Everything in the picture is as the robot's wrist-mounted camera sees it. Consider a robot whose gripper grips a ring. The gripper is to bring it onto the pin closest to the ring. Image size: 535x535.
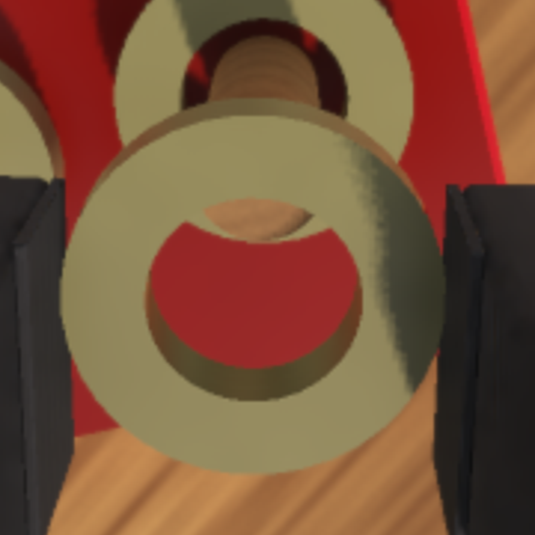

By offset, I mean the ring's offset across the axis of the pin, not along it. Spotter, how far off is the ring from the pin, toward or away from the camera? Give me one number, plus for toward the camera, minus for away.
-8 mm
